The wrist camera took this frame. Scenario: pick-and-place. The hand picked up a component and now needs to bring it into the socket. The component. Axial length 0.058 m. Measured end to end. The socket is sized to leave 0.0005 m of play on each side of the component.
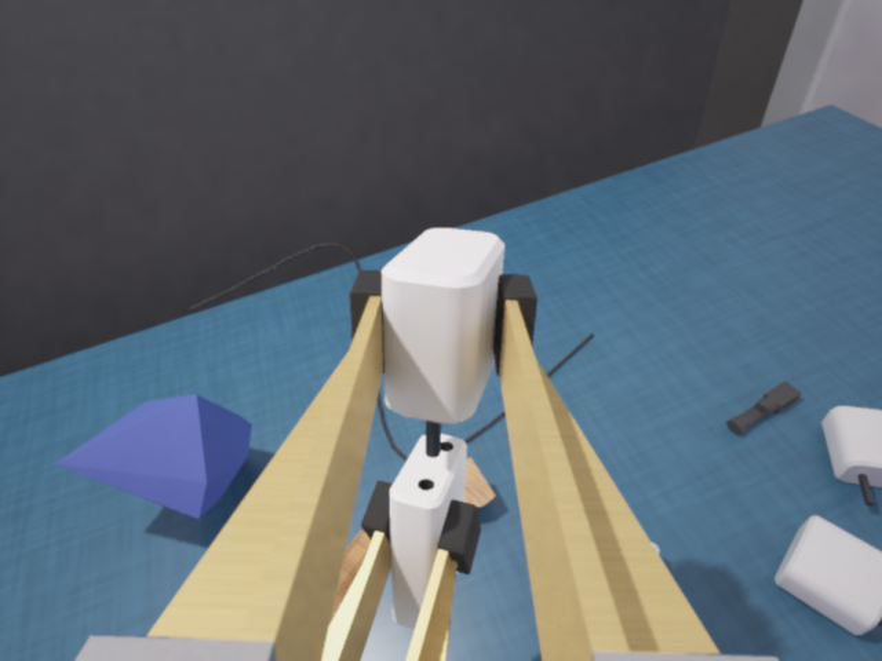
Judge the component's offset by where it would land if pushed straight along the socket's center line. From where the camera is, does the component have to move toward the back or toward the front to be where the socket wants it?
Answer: back
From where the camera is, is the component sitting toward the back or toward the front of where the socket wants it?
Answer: front
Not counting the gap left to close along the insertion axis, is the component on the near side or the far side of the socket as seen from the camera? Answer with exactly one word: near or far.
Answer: near
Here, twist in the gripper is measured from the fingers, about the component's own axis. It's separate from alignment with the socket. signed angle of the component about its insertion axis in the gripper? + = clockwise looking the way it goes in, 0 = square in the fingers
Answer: +15.3°
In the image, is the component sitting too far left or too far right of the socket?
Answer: Right
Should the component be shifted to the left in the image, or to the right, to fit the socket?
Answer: It should be shifted to the left.
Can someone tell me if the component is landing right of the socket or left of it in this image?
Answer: It's landing right of it.
